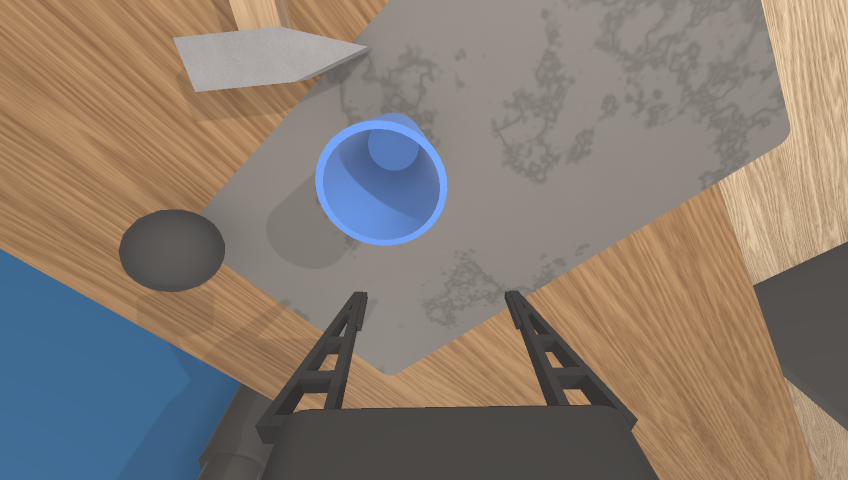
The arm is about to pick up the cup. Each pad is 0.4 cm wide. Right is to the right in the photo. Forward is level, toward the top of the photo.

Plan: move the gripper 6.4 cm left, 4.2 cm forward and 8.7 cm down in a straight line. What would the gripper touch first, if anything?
The cup
